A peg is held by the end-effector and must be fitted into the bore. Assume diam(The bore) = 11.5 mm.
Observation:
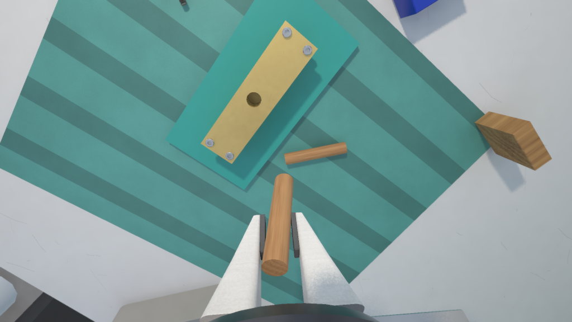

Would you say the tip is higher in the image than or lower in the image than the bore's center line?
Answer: lower
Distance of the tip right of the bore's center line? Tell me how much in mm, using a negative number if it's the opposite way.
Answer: 20
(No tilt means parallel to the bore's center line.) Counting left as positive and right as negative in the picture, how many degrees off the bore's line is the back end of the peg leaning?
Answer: 6°
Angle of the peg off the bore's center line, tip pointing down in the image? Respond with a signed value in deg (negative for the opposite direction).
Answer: -11
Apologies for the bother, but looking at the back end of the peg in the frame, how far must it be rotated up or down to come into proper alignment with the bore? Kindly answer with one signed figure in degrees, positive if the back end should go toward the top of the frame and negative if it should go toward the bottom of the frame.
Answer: +11°
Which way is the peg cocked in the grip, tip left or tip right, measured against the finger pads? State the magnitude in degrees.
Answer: 7° right
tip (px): (284, 181)
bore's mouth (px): (253, 99)
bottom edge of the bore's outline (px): (254, 107)
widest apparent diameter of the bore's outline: 15 px
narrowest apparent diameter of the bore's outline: 15 px
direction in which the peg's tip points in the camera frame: [0.06, -0.54, 0.84]
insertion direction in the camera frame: [-0.05, -0.36, 0.93]
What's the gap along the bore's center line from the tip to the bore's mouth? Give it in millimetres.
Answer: Can't tell exactly from nearly end-on: about 50 to 72 mm. A side view would help.
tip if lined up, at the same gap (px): (246, 117)
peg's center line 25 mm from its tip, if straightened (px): (286, 202)
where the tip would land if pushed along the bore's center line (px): (280, 147)
